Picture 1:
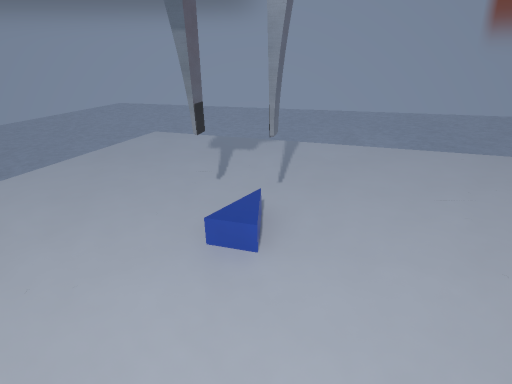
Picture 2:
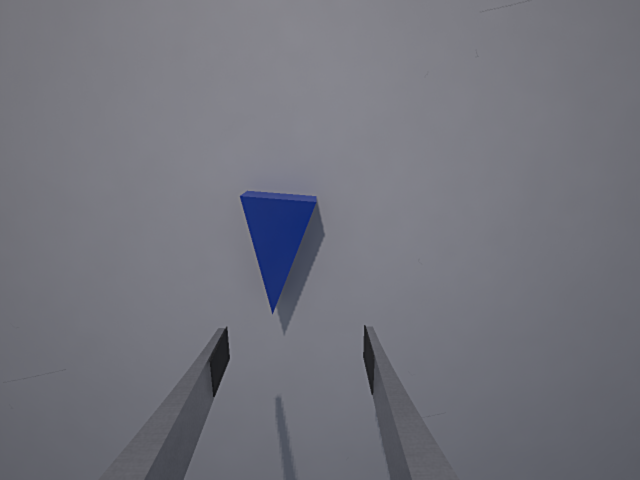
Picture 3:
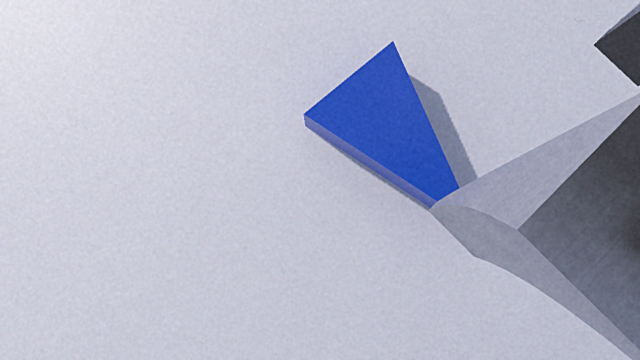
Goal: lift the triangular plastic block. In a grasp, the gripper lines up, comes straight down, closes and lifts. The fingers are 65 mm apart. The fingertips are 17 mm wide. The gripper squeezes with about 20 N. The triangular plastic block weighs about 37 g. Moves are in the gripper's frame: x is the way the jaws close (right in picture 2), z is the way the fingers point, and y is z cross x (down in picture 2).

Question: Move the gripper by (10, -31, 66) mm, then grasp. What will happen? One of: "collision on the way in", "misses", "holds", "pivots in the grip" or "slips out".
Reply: collision on the way in

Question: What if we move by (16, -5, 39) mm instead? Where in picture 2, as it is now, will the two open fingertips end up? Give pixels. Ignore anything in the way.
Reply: (270, 297) and (381, 296)

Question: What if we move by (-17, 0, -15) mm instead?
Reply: (183, 361) and (330, 359)

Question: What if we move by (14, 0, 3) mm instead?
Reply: (259, 339) and (391, 337)

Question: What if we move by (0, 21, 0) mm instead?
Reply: (231, 379) and (362, 378)

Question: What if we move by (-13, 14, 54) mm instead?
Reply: (230, 316) and (331, 315)

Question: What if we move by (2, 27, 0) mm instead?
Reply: (235, 391) and (365, 389)

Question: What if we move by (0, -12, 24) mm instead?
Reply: (237, 298) and (358, 297)
